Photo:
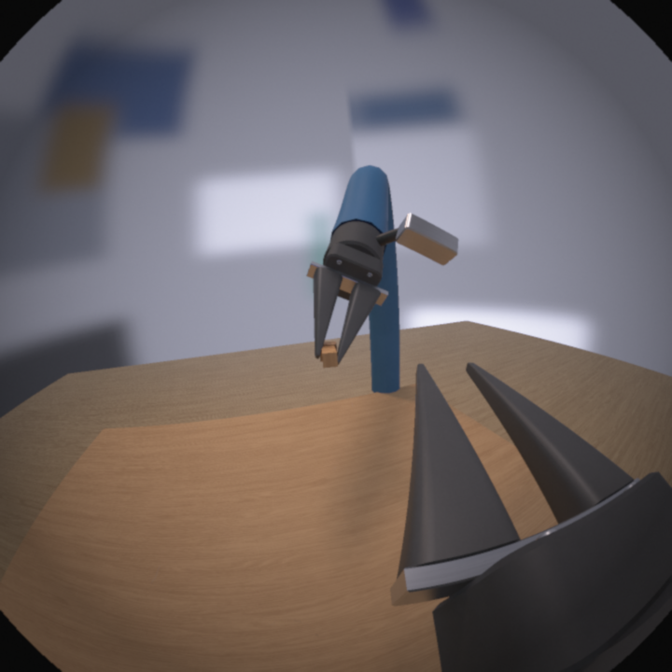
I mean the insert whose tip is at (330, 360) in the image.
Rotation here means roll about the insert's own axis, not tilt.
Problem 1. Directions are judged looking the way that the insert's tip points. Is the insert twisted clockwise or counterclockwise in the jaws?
Clockwise
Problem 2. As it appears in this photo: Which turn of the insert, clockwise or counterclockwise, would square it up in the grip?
Clockwise
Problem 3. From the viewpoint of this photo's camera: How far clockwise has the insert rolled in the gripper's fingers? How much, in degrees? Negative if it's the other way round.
-25.5
